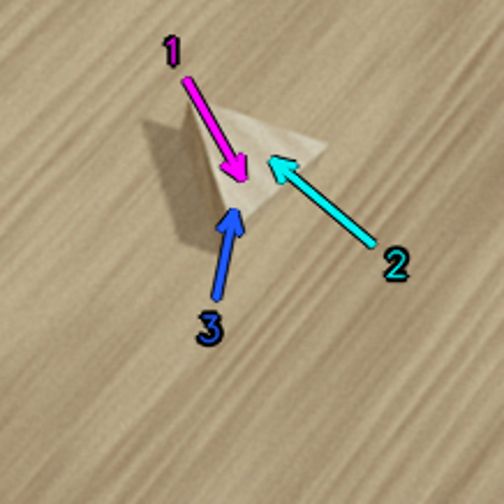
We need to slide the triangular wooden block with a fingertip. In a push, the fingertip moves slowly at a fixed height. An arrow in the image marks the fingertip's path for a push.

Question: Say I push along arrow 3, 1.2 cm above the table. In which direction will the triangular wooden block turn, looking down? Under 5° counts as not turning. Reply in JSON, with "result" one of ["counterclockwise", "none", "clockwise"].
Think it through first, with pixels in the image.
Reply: The push goes from (216, 297) to (233, 212).
In the image, it goes mostly up.
The center of mass is at (243, 171).
The push's line passes through the center of mass.
Pushing up, through the center of mass, slides it with almost no turn.
Answer: {"result": "none"}
